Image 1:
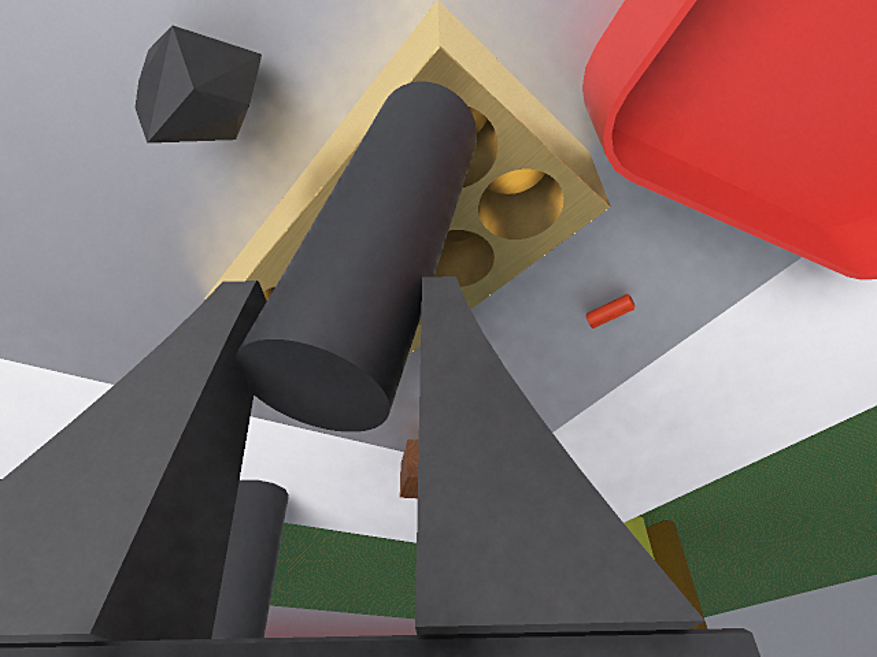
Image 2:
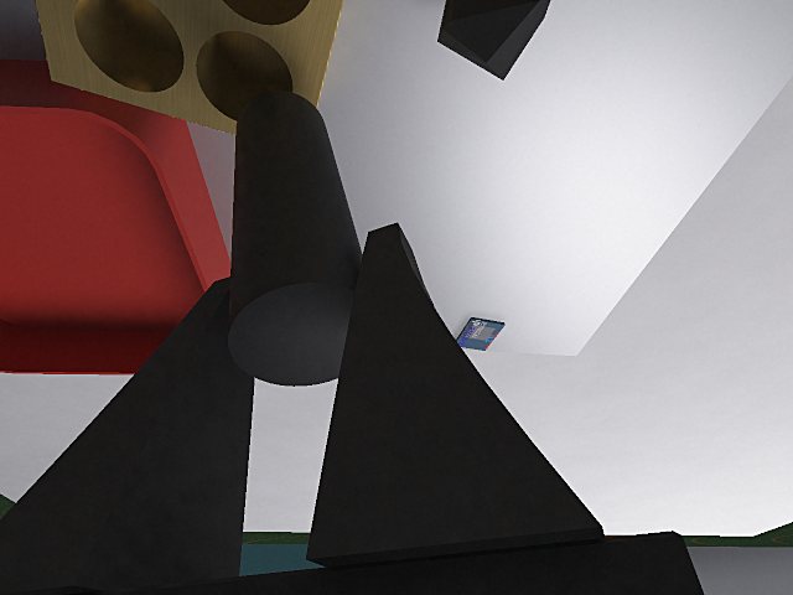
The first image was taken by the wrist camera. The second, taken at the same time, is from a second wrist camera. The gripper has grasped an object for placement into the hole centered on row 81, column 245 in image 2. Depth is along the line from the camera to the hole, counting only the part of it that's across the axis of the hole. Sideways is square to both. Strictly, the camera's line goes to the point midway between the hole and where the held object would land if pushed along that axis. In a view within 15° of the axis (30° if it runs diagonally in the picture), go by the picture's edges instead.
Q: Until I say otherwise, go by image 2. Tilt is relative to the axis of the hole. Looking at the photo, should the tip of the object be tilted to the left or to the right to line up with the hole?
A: To the right.
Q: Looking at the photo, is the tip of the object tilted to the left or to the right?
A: To the left.
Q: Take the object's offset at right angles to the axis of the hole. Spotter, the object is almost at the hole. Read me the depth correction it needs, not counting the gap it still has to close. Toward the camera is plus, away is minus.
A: +3.6 mm
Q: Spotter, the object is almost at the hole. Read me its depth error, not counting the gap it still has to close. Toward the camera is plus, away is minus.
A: -3.6 mm
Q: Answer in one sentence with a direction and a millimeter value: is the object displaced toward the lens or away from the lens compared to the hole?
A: It is displaced 3.6 mm away from the lens.
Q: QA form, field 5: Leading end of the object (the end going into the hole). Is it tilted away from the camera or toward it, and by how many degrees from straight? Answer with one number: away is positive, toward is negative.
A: 11°
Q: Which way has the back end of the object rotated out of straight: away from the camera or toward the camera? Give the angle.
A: Toward the camera, 11°
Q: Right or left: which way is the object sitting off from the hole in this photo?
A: right
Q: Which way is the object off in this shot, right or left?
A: It's off to the right.
